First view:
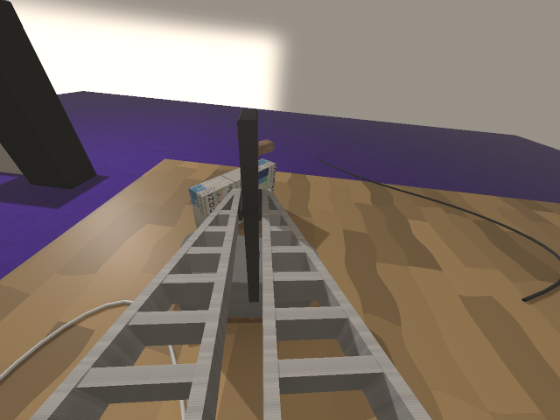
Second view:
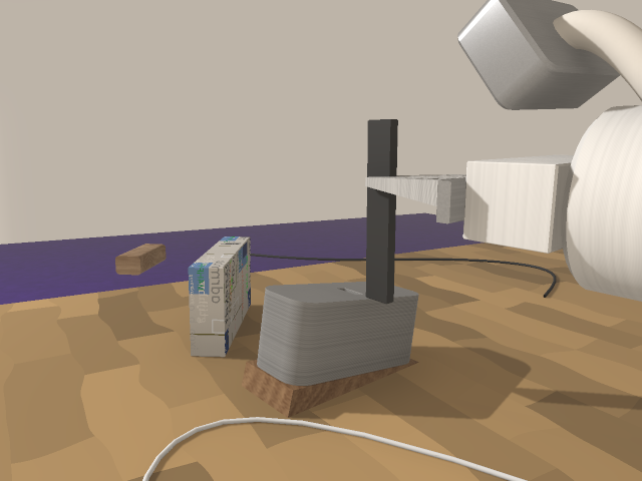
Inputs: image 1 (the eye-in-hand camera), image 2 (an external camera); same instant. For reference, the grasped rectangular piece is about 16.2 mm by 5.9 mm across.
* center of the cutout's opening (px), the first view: (255, 259)
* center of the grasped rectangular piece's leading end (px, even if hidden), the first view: (254, 290)
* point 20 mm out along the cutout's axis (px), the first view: (260, 240)
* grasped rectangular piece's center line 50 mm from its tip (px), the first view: (252, 231)
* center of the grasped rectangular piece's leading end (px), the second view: (379, 299)
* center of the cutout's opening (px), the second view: (350, 291)
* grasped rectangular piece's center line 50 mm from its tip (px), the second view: (381, 214)
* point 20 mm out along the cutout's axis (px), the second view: (354, 259)
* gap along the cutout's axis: 0.6 mm
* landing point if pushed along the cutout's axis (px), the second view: (379, 300)
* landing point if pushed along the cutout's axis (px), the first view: (254, 290)
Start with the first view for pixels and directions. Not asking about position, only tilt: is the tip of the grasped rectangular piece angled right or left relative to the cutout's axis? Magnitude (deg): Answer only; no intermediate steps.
right, 10°
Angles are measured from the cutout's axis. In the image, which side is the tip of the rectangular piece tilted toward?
Right
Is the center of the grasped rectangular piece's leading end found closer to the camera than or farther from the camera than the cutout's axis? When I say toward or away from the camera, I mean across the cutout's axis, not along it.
closer
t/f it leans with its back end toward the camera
true
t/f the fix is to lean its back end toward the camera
false
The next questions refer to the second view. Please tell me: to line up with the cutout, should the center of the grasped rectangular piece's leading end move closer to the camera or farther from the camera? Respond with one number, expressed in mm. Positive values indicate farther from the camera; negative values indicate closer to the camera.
16.6
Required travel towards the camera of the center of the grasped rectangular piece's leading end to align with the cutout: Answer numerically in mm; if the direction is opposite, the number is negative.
-16.6
